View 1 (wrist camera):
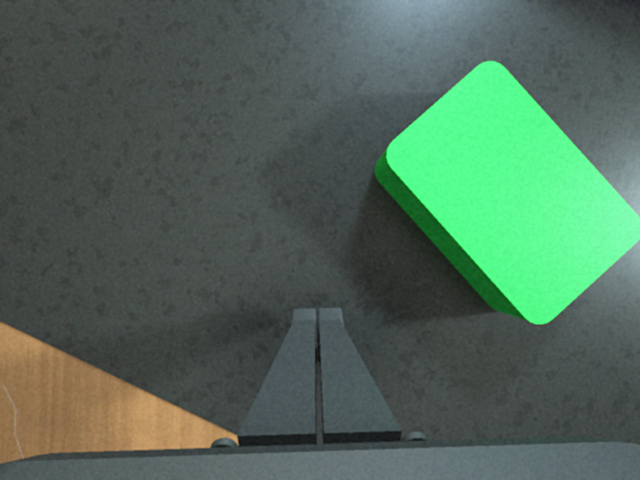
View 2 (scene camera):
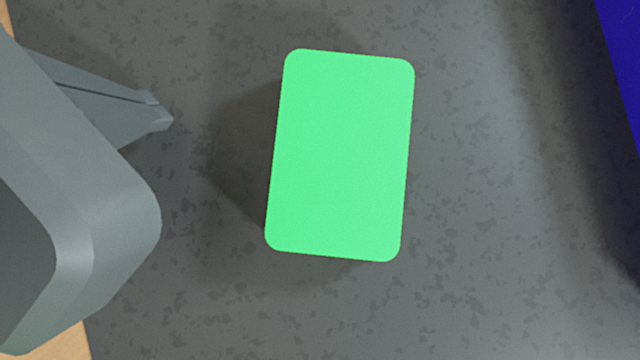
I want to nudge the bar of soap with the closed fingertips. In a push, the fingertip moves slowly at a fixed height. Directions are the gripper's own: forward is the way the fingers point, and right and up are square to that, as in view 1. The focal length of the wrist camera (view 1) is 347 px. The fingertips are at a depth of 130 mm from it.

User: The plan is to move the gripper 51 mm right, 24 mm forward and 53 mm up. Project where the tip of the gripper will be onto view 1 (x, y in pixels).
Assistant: (447, 158)

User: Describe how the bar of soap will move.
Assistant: It slides, and turns clockwise by about 30° (seen from above).

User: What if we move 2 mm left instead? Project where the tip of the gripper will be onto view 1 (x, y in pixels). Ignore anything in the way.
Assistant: (310, 316)
